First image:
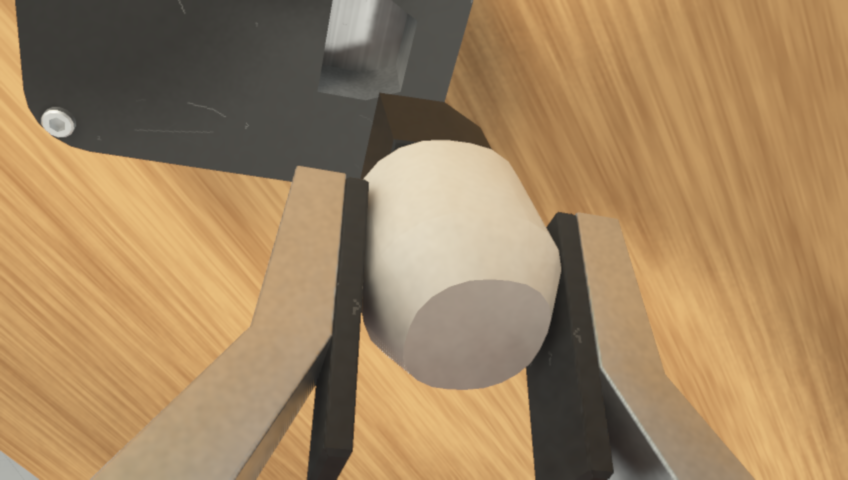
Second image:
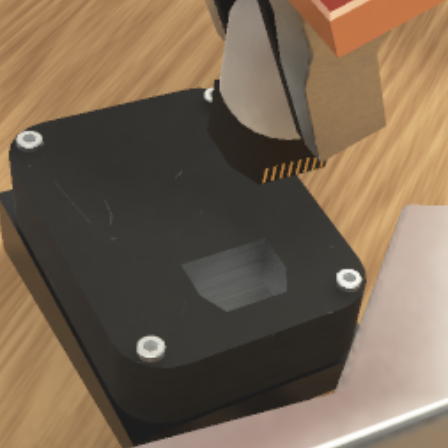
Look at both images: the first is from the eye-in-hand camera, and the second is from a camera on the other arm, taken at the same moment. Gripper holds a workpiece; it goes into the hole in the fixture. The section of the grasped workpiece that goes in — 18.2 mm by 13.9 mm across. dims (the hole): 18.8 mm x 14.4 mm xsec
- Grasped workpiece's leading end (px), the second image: x=273, y=148
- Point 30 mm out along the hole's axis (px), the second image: x=252, y=163
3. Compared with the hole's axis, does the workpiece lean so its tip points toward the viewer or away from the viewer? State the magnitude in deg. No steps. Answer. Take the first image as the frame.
Toward, 0.5 degrees
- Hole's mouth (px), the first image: x=367, y=49
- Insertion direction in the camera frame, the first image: [-0.10, -0.60, 0.79]
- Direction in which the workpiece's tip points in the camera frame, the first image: [-0.19, -0.60, 0.78]
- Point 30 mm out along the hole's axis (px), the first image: x=376, y=134
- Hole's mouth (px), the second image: x=240, y=275
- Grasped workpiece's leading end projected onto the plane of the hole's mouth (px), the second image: x=255, y=291
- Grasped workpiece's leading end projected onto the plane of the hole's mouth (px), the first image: x=396, y=50
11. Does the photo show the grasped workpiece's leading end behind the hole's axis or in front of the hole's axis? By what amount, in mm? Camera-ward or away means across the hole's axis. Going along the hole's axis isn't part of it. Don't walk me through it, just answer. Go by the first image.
Behind, 0.8 mm
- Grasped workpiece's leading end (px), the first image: x=416, y=163
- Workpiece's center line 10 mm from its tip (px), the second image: x=282, y=105
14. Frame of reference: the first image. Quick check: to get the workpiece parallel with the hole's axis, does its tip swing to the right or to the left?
Right
